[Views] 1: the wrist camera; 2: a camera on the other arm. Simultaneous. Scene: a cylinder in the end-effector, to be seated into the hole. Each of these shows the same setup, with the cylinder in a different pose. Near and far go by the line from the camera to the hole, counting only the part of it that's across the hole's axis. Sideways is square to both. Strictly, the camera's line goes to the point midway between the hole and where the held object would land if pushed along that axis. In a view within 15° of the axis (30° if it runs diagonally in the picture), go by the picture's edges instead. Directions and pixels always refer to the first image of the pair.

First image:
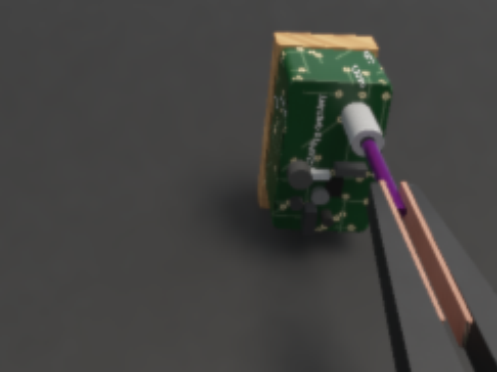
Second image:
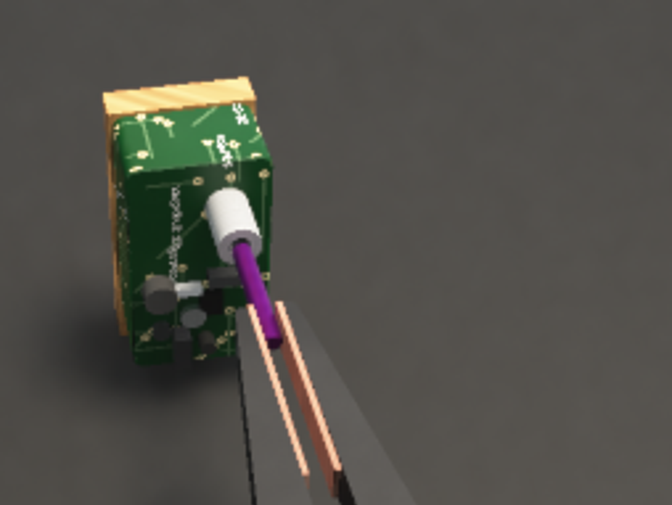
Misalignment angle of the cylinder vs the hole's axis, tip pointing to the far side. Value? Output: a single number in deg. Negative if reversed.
0

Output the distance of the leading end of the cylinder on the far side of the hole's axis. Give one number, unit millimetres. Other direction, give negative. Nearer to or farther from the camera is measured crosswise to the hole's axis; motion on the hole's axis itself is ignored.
0.0
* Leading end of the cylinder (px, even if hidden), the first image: [369, 145]
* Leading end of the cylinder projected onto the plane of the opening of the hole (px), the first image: [368, 143]

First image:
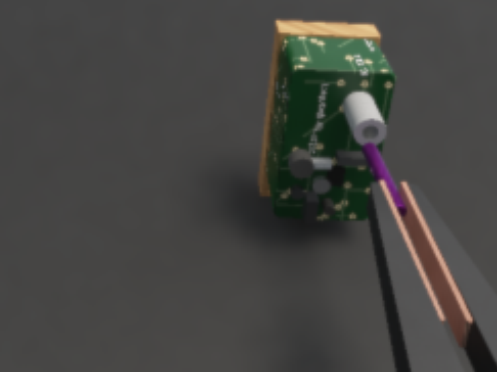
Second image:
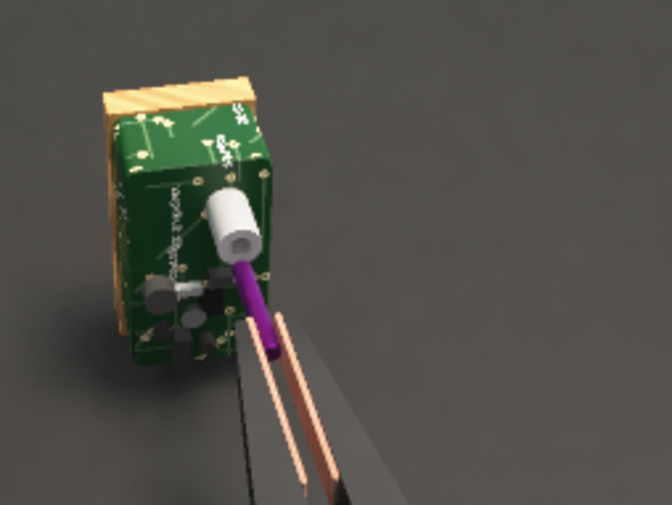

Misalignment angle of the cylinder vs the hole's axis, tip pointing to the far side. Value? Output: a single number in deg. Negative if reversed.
3

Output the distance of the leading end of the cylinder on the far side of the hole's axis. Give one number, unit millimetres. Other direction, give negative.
3.9
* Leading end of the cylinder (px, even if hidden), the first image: [368, 148]
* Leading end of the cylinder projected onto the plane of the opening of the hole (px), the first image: [367, 146]

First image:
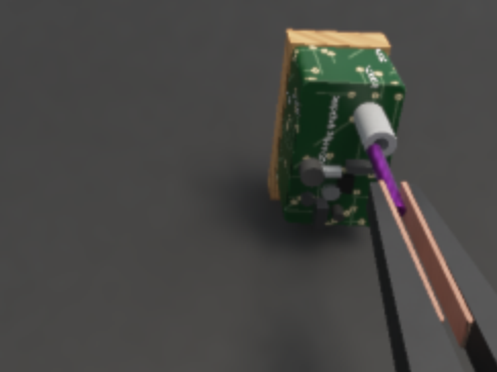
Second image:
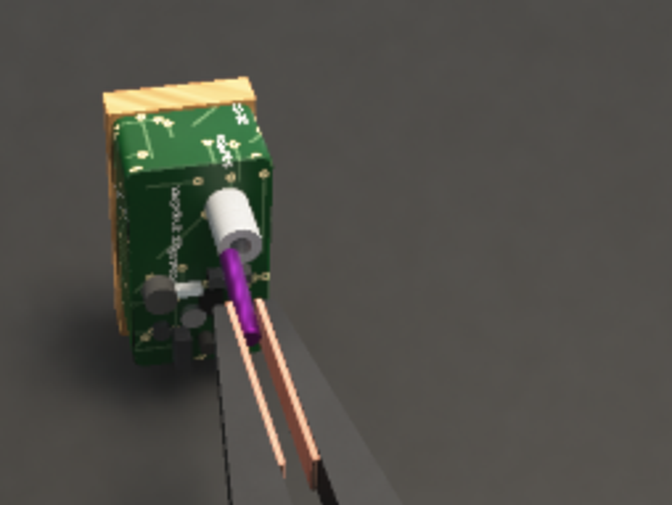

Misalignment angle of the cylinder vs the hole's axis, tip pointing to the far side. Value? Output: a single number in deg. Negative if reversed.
7

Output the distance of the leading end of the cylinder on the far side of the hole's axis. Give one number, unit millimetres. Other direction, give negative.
-1.5
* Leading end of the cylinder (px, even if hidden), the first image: [373, 149]
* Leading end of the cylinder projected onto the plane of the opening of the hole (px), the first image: [370, 143]

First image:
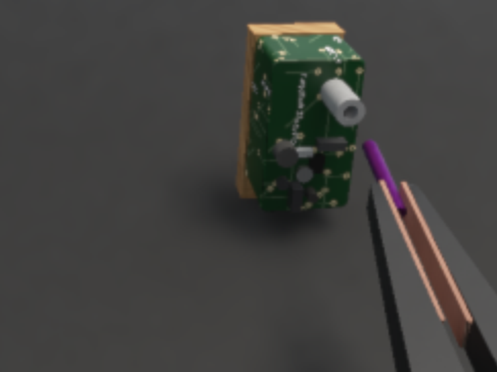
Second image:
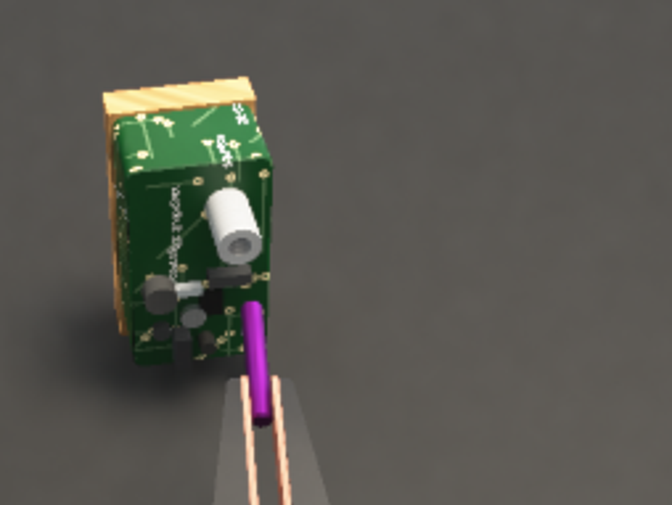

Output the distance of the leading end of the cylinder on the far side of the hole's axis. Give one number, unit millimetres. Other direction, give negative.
0.2
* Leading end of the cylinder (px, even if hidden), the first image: [369, 145]
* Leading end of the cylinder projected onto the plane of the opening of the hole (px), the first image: [346, 116]

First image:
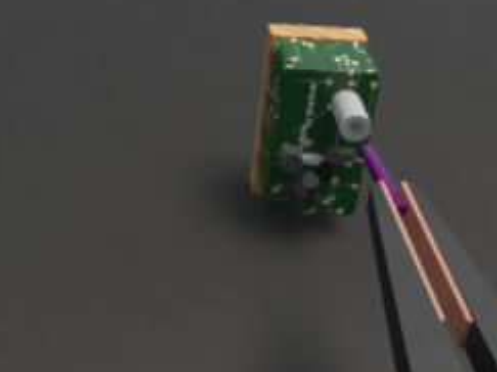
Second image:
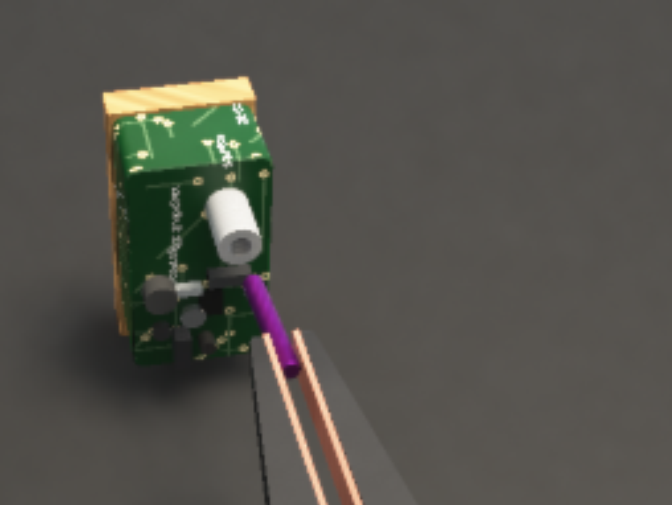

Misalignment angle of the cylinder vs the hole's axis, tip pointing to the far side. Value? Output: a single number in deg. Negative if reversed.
4

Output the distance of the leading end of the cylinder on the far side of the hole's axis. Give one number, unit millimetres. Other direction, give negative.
0.0
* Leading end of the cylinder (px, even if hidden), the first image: [365, 150]
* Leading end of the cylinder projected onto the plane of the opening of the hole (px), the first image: [355, 128]
